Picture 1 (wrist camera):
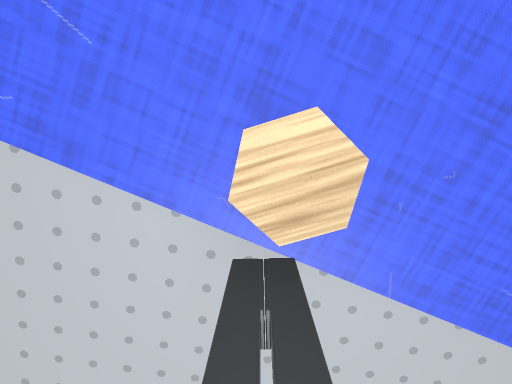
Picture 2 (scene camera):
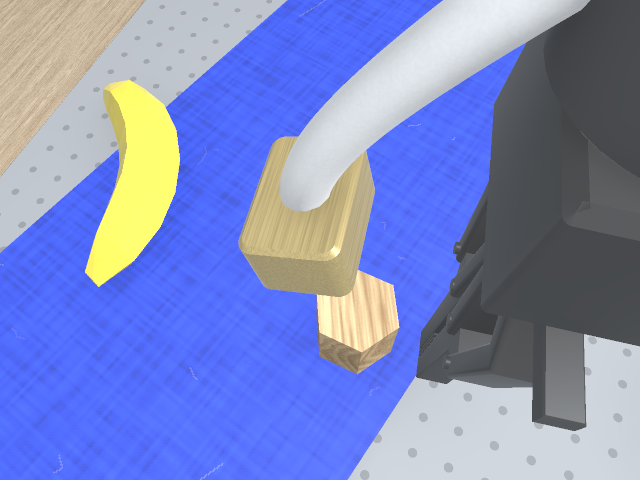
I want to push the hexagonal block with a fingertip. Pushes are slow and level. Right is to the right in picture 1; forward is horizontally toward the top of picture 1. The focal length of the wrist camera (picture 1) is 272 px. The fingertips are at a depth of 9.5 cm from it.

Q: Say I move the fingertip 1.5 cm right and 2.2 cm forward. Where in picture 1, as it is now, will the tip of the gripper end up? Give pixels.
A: (311, 216)

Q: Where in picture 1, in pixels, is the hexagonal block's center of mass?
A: (290, 171)

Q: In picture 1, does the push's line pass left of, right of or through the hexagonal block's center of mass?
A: Right of it

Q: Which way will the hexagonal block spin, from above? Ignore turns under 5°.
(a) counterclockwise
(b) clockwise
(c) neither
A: a

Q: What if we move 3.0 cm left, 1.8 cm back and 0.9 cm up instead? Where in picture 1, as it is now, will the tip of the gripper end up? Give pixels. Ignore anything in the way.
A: (172, 338)

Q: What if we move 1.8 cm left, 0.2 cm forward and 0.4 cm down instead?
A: (215, 265)

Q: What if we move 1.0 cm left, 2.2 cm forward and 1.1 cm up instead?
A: (231, 227)
